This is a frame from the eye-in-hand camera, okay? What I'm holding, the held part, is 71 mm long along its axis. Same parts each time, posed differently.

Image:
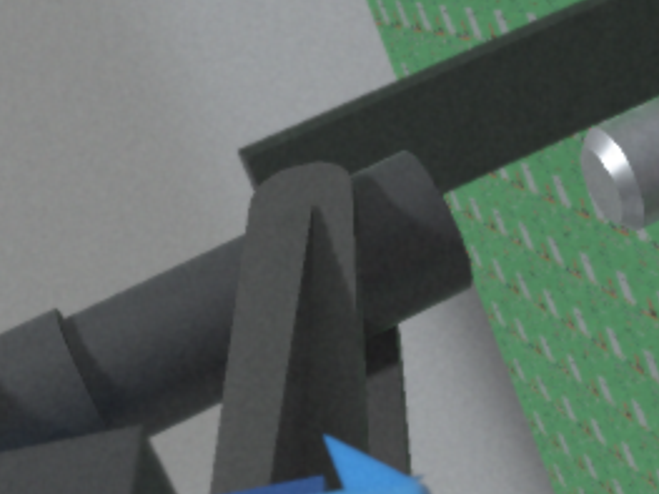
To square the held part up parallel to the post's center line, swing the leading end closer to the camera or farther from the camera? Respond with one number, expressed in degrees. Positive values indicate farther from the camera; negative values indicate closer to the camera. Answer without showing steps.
1
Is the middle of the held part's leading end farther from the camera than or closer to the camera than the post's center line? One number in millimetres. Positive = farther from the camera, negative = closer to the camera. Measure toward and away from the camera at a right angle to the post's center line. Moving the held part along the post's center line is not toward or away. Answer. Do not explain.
1
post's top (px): (600, 185)
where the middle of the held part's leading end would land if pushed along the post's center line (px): (582, 152)
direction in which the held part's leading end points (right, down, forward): [0.89, -0.43, 0.18]

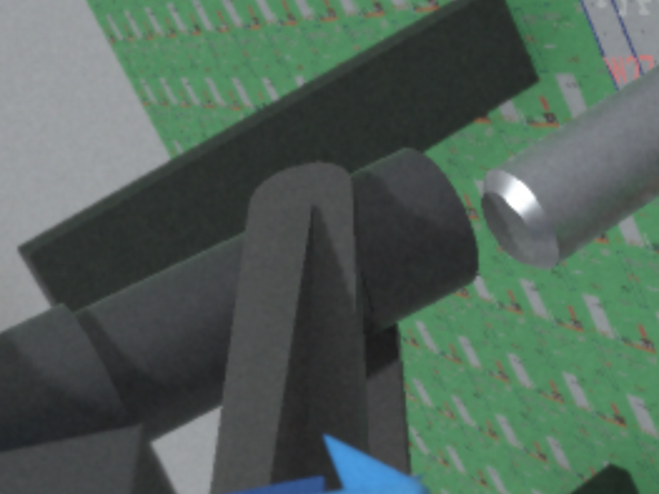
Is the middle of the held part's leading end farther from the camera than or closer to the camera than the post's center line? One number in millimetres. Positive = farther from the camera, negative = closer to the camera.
6
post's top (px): (507, 228)
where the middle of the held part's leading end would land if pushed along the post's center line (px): (463, 199)
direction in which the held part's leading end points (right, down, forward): [0.83, -0.42, 0.35]

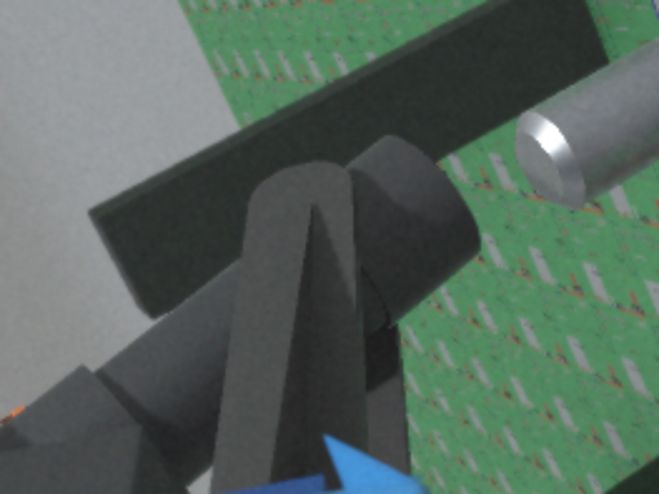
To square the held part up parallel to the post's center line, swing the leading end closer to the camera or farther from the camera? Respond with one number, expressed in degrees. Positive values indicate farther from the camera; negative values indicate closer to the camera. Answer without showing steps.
-1
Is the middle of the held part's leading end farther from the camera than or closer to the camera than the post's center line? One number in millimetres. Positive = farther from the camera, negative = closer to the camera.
1
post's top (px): (538, 168)
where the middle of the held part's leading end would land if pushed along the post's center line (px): (521, 144)
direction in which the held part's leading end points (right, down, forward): [0.74, -0.60, 0.30]

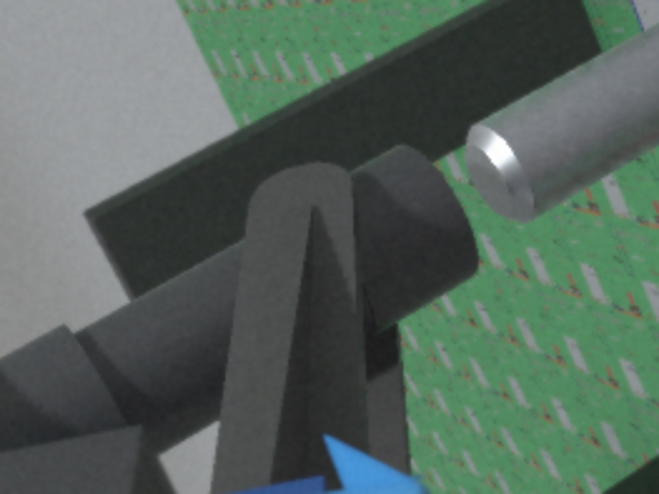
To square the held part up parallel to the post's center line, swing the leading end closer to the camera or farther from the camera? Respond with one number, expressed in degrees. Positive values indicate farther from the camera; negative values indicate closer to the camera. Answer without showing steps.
0
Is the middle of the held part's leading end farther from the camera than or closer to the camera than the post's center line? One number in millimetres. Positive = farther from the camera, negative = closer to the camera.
0
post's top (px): (488, 181)
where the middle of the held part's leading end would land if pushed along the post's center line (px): (488, 181)
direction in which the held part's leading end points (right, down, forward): [0.82, -0.48, 0.30]

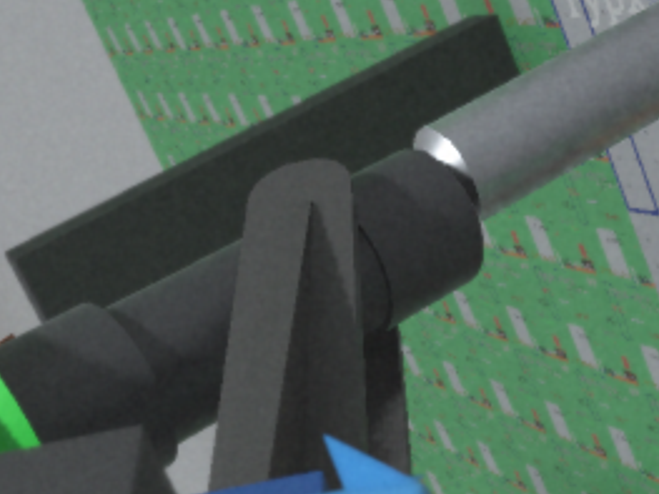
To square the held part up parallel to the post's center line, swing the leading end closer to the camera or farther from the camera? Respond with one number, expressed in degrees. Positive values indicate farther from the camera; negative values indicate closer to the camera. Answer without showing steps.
-10
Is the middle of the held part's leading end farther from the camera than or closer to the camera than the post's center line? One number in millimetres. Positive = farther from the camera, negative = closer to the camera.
1
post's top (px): (434, 185)
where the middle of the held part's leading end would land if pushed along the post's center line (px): (446, 210)
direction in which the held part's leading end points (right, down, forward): [0.74, -0.42, 0.52]
